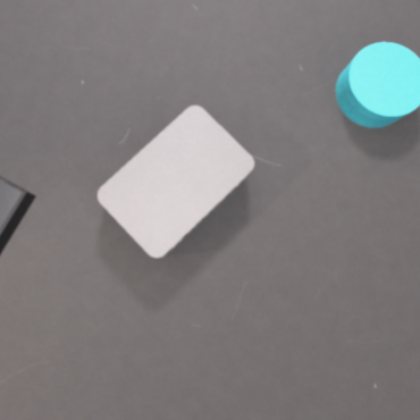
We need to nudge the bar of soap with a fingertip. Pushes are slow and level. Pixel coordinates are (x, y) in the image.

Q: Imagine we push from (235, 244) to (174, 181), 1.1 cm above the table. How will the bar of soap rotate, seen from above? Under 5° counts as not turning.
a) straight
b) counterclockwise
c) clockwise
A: a
